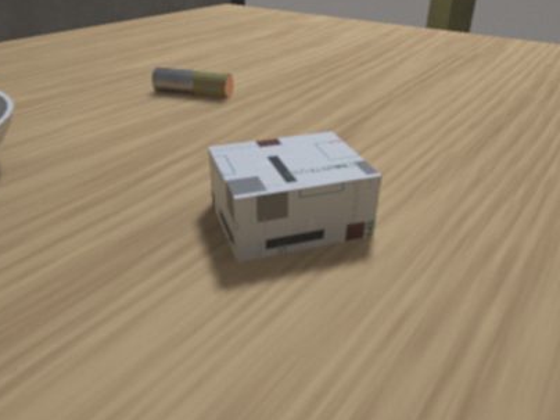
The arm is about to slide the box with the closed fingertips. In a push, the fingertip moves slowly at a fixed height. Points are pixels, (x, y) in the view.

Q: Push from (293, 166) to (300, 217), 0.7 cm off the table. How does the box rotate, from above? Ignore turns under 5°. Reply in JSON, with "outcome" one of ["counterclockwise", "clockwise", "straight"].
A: {"outcome": "clockwise"}

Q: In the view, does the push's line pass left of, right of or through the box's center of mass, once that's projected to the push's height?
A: Right of it

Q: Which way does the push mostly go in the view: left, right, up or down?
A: down
